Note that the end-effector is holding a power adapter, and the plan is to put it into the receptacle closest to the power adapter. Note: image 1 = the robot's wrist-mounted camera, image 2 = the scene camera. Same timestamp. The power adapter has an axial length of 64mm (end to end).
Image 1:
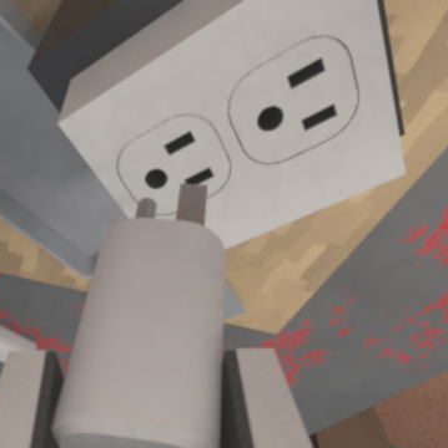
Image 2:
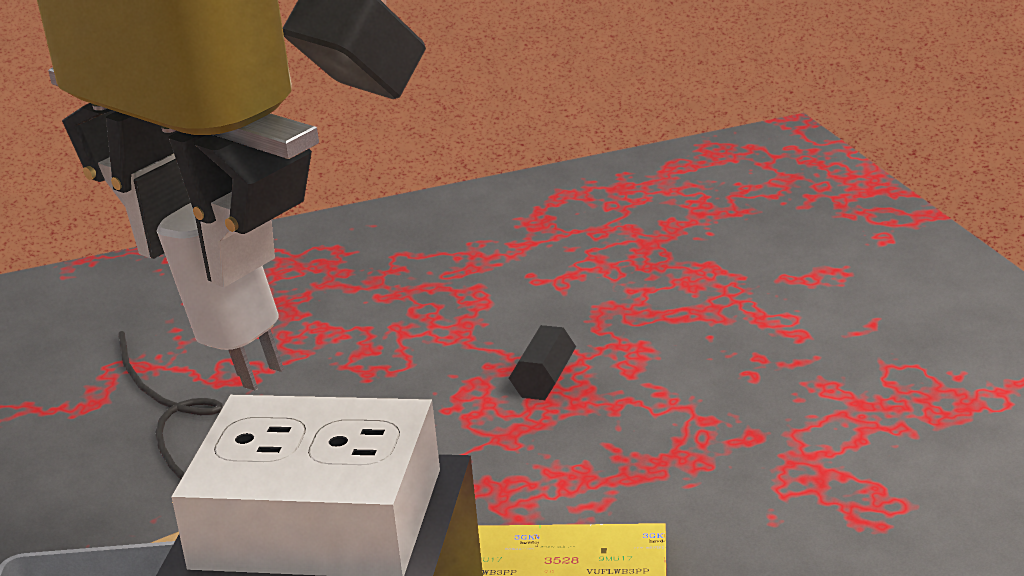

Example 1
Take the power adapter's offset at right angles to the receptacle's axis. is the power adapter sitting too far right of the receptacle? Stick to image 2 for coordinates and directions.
yes
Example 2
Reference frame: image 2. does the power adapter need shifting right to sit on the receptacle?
no
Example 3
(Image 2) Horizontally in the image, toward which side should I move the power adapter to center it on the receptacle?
The left.
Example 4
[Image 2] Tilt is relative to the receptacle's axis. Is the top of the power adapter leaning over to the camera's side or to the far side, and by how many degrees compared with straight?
To the far side, 3.2 degrees.
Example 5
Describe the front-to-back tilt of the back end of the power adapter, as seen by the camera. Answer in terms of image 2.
Leaning away from the camera
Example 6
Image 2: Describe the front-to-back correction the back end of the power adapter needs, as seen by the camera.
Leaning toward the camera
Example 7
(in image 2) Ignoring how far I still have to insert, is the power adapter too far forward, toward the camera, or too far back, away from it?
It's too far back.
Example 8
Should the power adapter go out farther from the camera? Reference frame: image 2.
No
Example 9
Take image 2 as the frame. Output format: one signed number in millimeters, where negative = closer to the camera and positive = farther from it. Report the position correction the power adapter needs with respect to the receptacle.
-3.8
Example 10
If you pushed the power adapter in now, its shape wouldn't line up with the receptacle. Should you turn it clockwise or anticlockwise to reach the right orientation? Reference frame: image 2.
Turn it anticlockwise.
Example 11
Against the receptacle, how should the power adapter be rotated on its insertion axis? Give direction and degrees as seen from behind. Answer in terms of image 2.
Anticlockwise 30.3°
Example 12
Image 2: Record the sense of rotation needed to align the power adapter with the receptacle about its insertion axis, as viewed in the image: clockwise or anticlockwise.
anticlockwise
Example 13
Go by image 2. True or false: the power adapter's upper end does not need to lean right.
false
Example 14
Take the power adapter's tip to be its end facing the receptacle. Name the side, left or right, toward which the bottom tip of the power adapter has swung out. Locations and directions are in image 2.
right
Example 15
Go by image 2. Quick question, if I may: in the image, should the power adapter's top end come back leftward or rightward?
It should come back 8.1° rightward.
